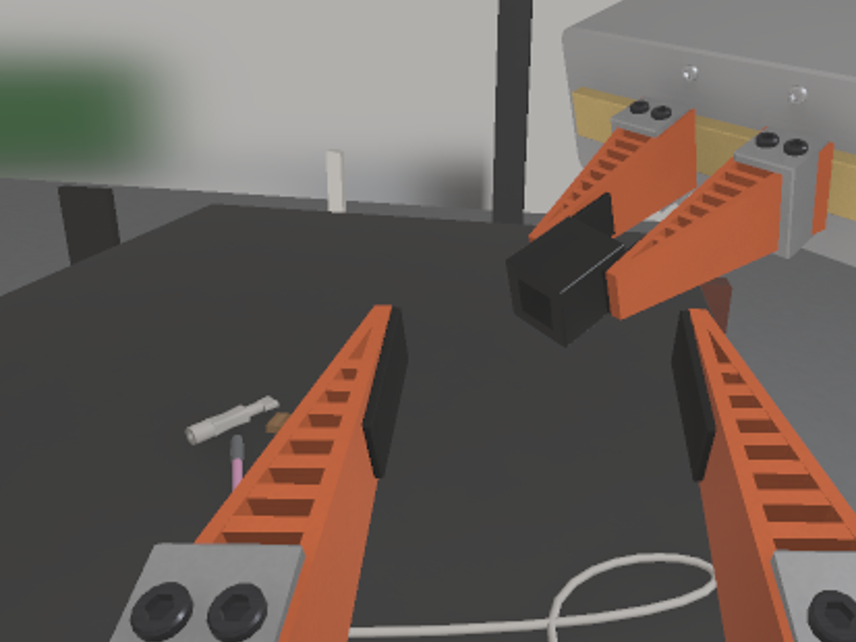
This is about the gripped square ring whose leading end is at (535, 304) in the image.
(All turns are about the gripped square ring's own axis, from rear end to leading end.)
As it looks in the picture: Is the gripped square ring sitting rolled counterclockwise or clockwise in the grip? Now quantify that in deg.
6 degrees clockwise
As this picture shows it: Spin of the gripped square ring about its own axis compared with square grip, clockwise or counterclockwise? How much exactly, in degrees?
6 degrees clockwise
